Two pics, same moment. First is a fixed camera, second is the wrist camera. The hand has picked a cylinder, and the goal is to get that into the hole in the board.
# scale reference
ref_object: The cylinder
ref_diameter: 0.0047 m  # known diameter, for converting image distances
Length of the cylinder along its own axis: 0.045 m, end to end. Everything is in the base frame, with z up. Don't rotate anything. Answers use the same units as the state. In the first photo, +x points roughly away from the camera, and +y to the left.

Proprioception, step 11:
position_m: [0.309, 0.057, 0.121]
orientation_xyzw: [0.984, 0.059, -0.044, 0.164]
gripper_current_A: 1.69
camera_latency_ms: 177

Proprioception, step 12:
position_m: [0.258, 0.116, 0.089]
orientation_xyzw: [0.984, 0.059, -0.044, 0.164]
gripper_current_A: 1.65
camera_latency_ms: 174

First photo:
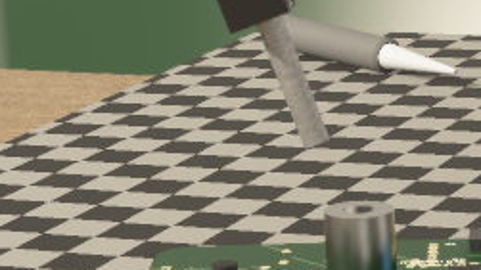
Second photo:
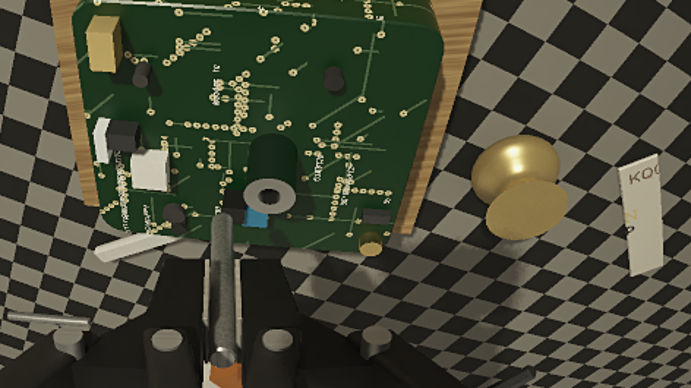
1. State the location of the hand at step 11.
[0.309, 0.057, 0.121]
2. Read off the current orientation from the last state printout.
[0.984, 0.059, -0.044, 0.164]
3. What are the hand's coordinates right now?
[0.258, 0.116, 0.089]
